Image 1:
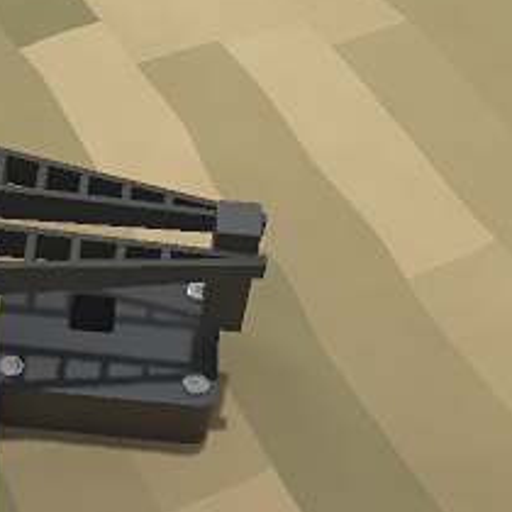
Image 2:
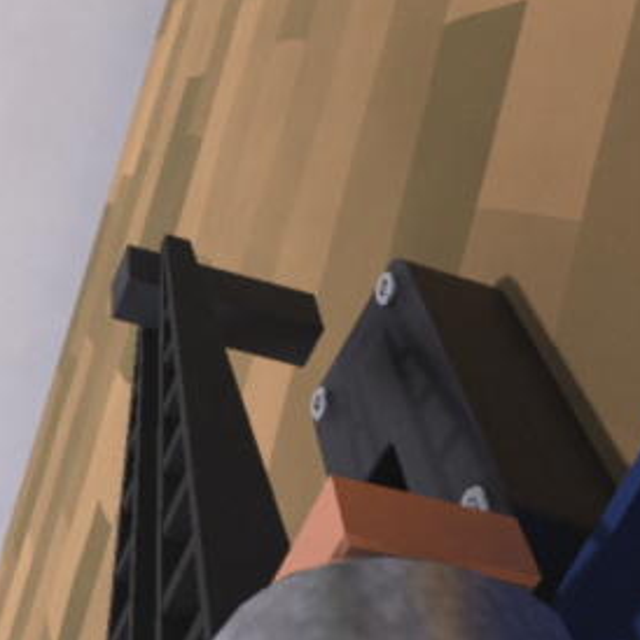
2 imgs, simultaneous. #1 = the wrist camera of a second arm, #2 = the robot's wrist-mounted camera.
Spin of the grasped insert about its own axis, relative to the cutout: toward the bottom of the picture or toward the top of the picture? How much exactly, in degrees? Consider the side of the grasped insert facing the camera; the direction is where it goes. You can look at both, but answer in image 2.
0 degrees

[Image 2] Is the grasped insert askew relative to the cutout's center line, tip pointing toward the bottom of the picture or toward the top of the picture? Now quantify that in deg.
1 degree up

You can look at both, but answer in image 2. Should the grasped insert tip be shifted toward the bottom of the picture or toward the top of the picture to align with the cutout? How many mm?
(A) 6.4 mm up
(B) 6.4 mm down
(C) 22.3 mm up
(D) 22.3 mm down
D

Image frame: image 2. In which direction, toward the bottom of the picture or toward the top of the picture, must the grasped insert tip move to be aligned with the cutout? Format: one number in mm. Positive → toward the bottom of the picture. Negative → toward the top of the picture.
22.3

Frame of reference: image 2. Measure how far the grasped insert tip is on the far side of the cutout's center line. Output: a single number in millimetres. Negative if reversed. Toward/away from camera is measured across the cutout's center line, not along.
23.2
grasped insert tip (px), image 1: [221, 315]
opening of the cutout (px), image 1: [92, 312]
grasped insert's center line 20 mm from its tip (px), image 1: [230, 265]
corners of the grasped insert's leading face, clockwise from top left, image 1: [201, 297], [241, 300], [240, 333], [200, 329]
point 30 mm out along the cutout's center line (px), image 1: [96, 240]
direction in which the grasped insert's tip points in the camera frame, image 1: [0.02, 0.62, 0.79]
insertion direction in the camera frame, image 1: [0.01, 0.60, 0.80]
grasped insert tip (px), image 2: [309, 330]
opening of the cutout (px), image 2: [384, 493]
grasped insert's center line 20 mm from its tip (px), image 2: [208, 304]
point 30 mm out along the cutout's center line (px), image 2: [206, 444]
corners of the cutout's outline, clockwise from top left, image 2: [390, 439], [410, 498], [377, 548], [360, 487]
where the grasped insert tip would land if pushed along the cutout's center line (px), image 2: [346, 341]
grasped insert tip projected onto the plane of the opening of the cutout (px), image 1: [217, 331]
